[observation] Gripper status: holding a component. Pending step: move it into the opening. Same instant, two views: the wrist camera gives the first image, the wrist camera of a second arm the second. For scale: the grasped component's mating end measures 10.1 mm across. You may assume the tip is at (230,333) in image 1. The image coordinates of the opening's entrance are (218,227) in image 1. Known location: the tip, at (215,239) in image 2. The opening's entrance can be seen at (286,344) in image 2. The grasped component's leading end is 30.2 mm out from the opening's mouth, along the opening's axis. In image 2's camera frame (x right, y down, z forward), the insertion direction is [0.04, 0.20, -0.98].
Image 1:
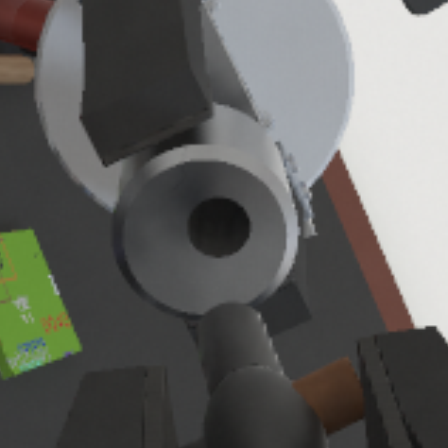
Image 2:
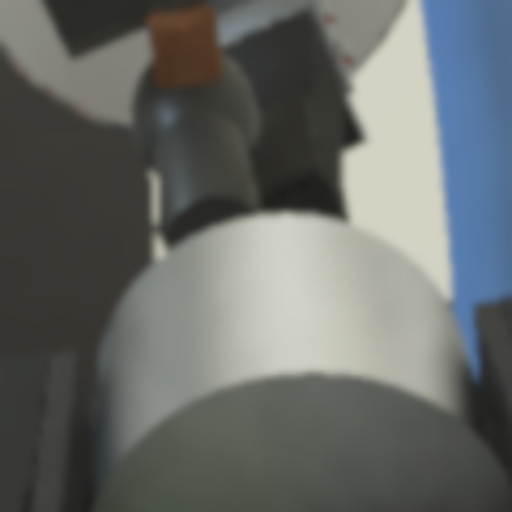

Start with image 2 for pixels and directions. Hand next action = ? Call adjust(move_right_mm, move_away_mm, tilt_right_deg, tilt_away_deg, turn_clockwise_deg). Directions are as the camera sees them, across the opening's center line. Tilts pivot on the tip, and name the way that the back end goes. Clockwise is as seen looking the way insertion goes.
adjust(5.6, -1.8, 3, 5, 0)
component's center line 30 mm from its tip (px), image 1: (261,432)
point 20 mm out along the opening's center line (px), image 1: (222,270)
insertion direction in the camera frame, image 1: [-0.04, -0.21, 0.98]
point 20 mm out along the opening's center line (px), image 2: (274,255)
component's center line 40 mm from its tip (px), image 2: (189,92)
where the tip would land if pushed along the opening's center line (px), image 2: (222,370)
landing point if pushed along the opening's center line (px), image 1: (224,260)
